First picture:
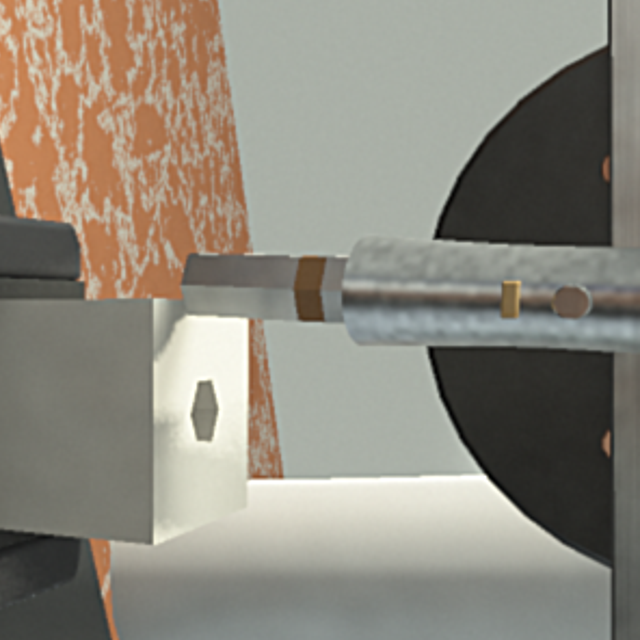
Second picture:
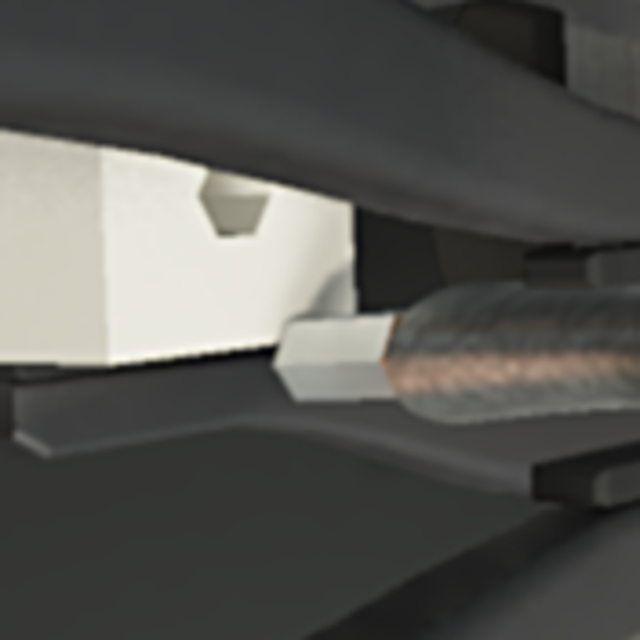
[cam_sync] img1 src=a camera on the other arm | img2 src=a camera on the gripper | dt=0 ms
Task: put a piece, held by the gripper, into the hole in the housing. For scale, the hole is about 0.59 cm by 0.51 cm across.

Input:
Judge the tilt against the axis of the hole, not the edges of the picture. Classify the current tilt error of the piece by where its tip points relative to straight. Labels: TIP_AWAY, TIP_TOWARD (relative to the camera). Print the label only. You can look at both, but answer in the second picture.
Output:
TIP_AWAY
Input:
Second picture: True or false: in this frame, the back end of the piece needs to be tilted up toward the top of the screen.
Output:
False
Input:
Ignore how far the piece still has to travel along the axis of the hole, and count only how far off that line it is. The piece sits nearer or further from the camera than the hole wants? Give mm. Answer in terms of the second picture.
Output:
Further, 5 mm.
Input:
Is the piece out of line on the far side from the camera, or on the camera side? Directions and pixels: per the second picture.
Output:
On the far side from the camera, 5 mm.
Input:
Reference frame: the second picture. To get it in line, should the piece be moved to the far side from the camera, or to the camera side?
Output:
To the camera side, 5 mm.
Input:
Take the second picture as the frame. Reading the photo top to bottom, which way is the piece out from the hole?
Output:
Toward the bottom
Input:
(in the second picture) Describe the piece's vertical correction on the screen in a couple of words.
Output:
Move it up
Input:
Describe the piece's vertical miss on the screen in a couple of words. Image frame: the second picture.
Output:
Too far down
